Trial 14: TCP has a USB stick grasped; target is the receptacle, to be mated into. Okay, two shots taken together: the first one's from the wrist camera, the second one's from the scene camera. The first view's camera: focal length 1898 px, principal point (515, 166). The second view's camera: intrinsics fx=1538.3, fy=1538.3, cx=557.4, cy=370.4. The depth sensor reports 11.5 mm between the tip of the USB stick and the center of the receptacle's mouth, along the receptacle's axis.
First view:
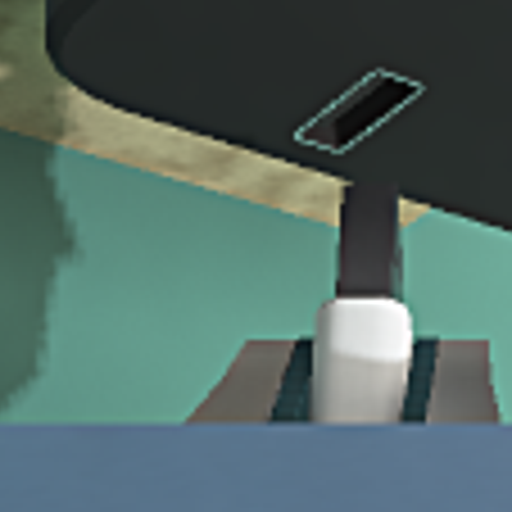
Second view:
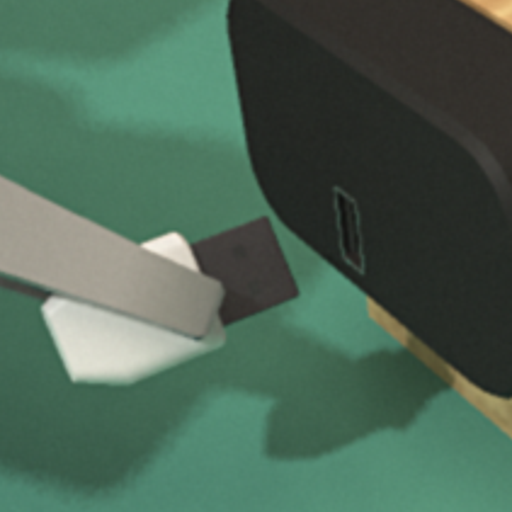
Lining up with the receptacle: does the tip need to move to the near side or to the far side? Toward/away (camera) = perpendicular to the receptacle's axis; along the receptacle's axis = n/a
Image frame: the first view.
far side
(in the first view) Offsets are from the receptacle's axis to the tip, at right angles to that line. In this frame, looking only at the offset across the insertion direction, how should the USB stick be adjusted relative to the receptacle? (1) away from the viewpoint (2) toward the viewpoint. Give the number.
1
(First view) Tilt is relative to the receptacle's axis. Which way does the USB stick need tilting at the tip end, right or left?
Left
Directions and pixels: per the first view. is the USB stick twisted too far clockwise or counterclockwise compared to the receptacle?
counterclockwise
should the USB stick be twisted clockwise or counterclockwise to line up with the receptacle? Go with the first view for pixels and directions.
clockwise
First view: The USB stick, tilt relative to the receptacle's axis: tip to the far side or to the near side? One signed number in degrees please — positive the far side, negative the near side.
+3.7
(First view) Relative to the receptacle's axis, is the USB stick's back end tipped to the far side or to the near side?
near side
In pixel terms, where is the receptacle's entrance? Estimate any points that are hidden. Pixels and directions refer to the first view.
(357, 112)
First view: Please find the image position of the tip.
(373, 219)
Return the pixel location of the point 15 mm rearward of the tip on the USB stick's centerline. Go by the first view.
(365, 376)
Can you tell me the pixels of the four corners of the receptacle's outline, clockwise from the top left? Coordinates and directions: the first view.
(295, 136), (377, 71), (422, 87), (339, 150)
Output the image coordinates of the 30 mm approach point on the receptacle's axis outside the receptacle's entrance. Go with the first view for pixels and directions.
(380, 425)
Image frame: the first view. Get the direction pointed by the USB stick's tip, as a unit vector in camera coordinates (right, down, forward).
[0.00, -0.83, 0.56]
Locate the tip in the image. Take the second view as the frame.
(280, 256)
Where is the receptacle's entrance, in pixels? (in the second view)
(349, 230)
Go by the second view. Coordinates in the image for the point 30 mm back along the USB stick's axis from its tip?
(73, 338)
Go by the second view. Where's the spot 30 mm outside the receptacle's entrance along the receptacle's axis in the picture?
(164, 319)
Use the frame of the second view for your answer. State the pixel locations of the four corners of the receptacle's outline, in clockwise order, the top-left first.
(335, 187), (355, 203), (363, 272), (344, 256)
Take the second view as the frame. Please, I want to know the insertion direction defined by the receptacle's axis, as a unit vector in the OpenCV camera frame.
[0.76, -0.44, 0.47]
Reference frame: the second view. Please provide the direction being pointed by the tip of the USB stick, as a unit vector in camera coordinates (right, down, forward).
[0.83, -0.39, 0.39]
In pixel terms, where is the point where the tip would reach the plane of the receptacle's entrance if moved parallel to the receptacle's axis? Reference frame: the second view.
(348, 224)
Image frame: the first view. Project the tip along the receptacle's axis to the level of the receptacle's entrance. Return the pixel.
(365, 106)
